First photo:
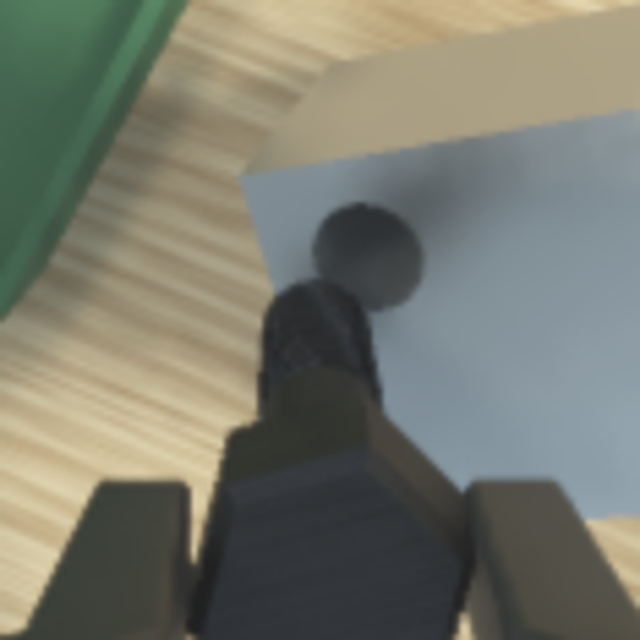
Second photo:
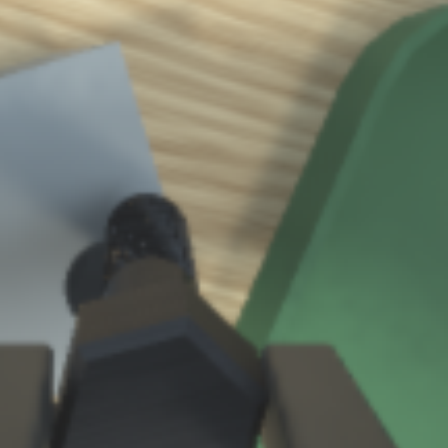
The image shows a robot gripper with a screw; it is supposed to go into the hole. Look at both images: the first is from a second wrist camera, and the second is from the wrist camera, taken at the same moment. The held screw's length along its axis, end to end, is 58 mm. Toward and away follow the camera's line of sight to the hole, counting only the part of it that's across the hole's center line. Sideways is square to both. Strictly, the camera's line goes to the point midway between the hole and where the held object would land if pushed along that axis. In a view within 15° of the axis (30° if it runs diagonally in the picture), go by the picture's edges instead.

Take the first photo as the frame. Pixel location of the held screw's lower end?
[315, 332]
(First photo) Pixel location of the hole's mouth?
[367, 257]
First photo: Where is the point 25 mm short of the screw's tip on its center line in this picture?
[321, 421]
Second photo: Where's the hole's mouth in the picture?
[106, 286]
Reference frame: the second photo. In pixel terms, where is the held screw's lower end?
[146, 232]
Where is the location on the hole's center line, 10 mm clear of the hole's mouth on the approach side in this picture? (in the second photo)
[128, 296]
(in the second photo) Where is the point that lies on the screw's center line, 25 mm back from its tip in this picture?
[150, 298]
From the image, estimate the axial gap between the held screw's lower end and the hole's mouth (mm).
3.7
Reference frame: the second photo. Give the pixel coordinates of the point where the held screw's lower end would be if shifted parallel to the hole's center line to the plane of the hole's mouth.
[138, 229]
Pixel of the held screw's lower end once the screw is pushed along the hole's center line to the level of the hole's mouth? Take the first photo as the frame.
[325, 315]
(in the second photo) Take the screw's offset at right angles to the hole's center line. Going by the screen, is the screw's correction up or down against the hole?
The correction is down on the screen.
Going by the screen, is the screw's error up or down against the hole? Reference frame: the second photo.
The error is up on the screen.
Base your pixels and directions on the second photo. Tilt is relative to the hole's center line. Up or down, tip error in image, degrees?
Up 18°
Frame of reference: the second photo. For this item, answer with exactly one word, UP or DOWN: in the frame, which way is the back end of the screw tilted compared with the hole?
DOWN
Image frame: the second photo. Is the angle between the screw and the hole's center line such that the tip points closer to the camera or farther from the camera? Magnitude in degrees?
12° farther
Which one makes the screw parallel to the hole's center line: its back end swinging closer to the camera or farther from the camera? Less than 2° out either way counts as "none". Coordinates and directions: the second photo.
Farther
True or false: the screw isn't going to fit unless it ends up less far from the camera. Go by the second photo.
True
